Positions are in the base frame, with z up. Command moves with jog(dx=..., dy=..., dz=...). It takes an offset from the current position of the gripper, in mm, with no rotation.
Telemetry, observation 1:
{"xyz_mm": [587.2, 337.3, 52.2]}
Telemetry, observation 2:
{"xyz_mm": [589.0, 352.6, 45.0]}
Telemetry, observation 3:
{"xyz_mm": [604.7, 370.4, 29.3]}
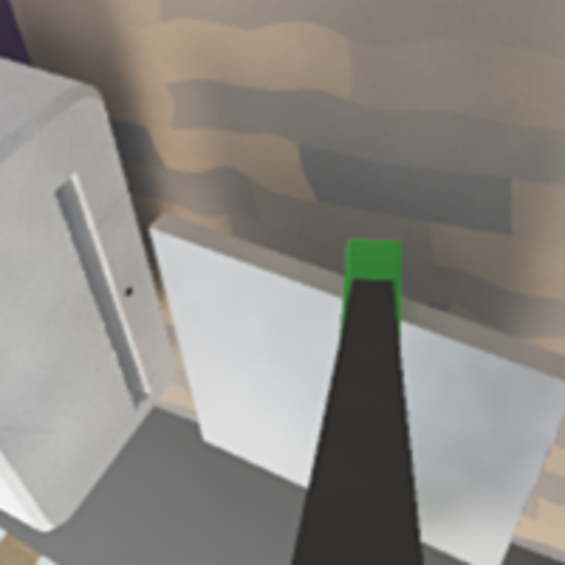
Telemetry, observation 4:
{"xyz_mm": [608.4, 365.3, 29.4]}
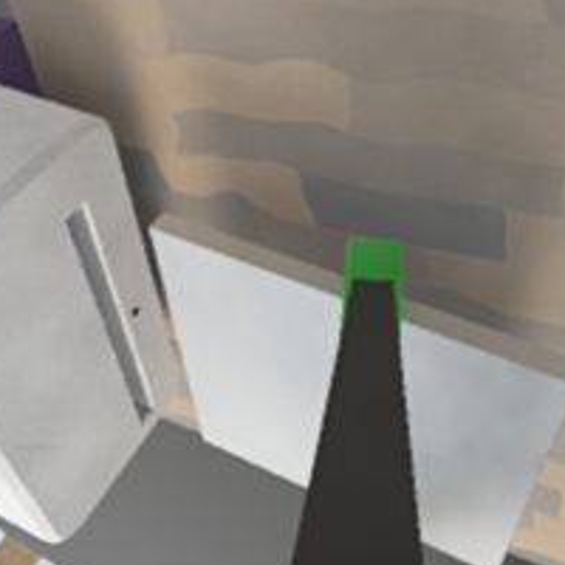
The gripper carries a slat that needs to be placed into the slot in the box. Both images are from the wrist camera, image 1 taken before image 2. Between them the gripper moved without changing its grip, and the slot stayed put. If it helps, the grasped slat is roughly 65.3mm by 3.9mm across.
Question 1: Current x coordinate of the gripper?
608.4 mm
